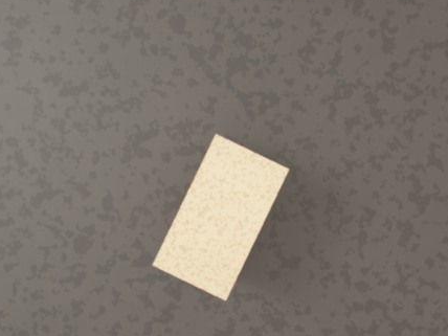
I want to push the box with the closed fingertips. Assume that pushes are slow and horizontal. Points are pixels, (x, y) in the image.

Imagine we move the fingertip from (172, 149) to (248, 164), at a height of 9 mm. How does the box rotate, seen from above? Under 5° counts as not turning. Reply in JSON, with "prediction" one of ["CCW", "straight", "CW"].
{"prediction": "CW"}
